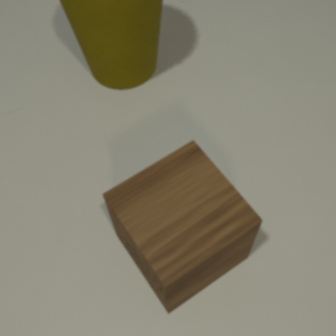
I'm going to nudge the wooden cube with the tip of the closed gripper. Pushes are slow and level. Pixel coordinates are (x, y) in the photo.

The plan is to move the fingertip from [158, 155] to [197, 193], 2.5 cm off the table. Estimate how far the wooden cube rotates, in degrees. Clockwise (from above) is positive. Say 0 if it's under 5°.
27
